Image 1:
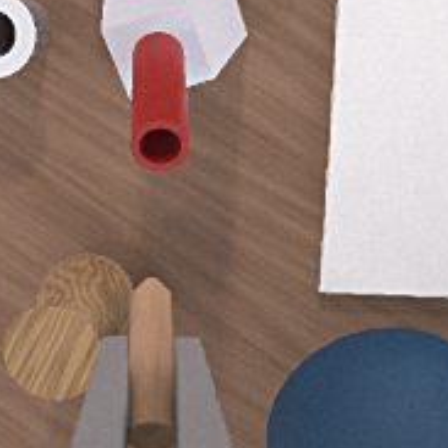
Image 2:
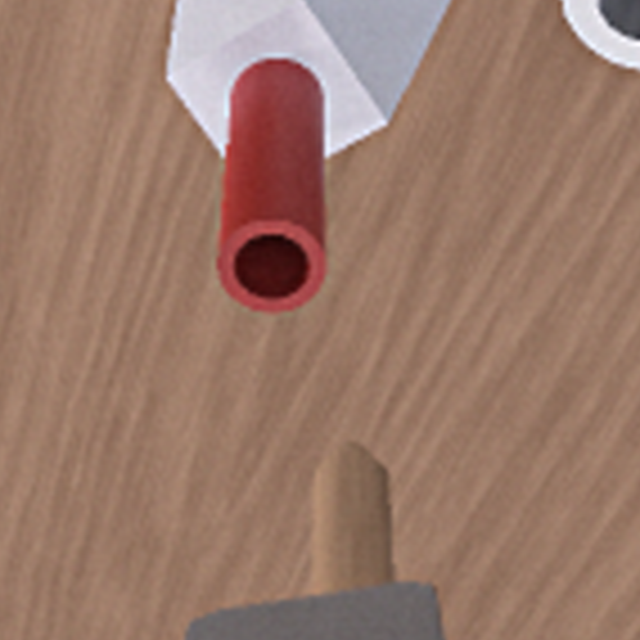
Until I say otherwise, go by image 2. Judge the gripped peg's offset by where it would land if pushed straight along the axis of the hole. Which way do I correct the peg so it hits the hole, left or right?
left

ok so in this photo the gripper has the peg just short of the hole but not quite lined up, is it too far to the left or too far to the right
too far to the right

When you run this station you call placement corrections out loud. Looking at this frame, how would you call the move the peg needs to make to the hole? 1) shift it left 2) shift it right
1
